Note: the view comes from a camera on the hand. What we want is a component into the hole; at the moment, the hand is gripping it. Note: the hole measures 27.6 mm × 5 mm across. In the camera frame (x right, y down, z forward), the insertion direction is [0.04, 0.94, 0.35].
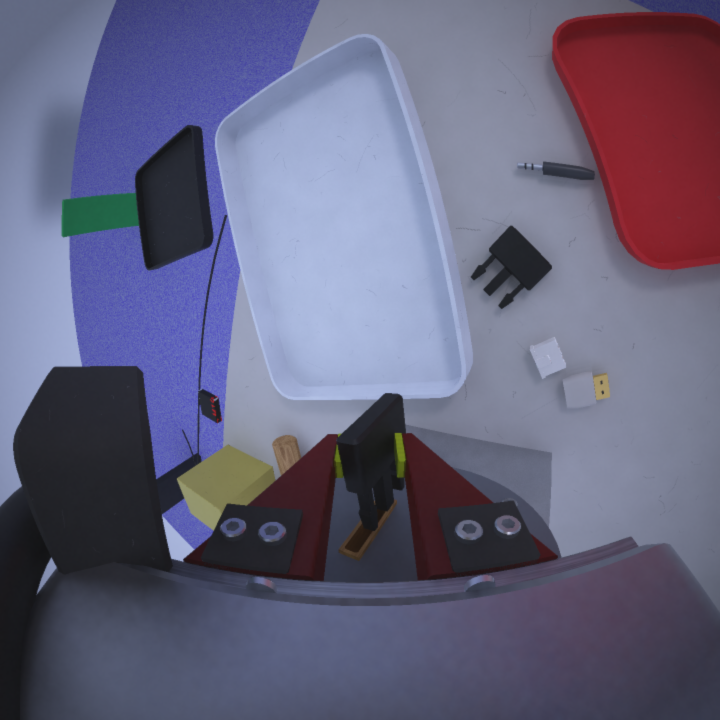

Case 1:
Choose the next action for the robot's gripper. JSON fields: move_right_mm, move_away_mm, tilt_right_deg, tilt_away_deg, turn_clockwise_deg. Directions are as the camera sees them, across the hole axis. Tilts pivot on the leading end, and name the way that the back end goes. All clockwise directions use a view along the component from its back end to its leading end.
{"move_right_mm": -5.5, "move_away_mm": -2.2, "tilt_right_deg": 6, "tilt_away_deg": -3, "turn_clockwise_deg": -1}

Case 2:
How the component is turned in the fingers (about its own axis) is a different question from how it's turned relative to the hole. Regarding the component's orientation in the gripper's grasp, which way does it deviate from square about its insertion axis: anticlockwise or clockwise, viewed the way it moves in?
Clockwise

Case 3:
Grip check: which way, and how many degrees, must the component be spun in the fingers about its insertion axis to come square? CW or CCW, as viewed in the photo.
CCW 28°
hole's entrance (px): x=369, y=523
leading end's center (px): x=385, y=506
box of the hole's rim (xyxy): [343, 497, 392, 553]
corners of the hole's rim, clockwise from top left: x=380, y=497, x=392, y=501, x=357, y=553, x=343, y=548
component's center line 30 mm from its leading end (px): x=375, y=432
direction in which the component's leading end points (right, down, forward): [0.14, 0.95, 0.29]
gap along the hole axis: 7 mm
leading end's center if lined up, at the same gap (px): x=369, y=511
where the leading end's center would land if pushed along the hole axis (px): x=385, y=518
